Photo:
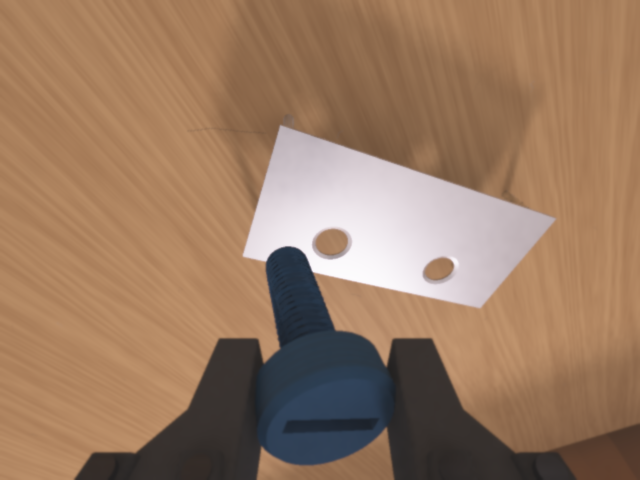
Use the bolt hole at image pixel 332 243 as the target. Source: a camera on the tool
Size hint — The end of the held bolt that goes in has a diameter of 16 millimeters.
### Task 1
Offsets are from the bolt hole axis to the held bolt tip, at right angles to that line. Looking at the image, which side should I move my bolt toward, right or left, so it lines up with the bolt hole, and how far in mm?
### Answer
Right, 20.3 mm
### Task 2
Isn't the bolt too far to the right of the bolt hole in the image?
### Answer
No
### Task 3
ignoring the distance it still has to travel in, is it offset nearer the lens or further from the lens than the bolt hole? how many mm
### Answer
nearer the lens, 24.6 mm
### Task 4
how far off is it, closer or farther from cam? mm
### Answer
closer, 24.6 mm
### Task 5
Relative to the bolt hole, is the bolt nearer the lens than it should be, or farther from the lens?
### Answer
Nearer
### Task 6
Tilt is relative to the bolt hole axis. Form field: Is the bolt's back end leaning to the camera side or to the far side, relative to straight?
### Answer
The back end leans 5° to the camera side.
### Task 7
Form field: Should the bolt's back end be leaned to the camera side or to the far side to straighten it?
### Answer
The back end should be leaned 5° to the far side.
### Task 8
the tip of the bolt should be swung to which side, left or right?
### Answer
right
